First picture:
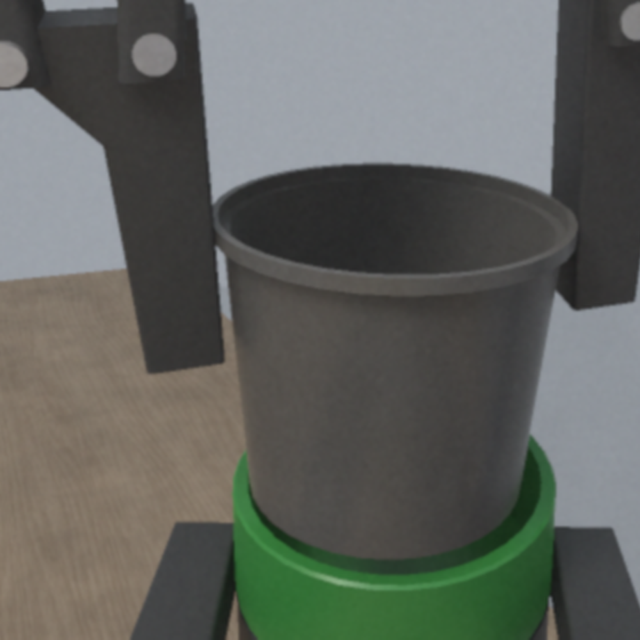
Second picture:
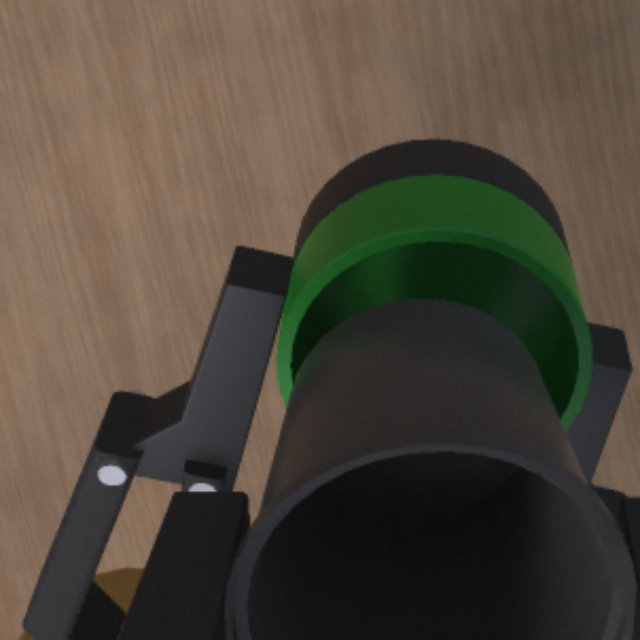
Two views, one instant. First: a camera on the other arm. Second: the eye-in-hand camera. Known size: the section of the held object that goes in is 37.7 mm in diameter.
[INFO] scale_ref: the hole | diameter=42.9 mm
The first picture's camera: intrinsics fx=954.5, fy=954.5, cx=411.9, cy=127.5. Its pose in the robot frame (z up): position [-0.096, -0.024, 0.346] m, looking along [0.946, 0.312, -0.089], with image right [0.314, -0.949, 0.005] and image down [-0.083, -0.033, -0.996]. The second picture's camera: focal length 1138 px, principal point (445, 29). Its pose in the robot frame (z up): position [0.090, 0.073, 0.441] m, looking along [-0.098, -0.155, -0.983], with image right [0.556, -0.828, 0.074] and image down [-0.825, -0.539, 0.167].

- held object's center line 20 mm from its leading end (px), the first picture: (390, 338)
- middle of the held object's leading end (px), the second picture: (417, 411)
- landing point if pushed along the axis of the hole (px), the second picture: (417, 394)
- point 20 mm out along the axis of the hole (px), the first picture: (396, 347)

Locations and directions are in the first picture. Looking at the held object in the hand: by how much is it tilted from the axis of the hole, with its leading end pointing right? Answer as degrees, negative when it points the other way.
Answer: -1

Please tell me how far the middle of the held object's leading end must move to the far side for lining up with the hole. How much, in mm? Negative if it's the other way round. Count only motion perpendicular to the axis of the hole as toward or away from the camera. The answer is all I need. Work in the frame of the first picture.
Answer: 5.3

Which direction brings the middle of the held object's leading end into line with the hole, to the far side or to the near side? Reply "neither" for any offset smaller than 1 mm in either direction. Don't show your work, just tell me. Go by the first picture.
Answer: far side
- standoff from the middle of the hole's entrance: 3.8 mm
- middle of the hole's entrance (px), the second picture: (435, 367)
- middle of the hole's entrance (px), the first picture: (395, 470)
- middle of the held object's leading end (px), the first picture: (385, 470)

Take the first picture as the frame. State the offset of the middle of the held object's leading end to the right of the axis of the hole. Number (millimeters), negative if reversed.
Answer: -1.3

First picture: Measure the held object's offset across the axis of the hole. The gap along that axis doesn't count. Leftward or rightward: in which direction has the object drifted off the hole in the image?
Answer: Leftward
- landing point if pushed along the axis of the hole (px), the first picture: (385, 493)

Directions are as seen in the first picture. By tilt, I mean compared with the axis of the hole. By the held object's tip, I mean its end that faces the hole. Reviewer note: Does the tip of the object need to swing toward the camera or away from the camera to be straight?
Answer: The tip needs to swing 3° away from the camera.

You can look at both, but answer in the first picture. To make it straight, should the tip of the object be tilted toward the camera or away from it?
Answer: The tip should be tilted 3° away from the camera.
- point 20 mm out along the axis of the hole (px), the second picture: (439, 461)
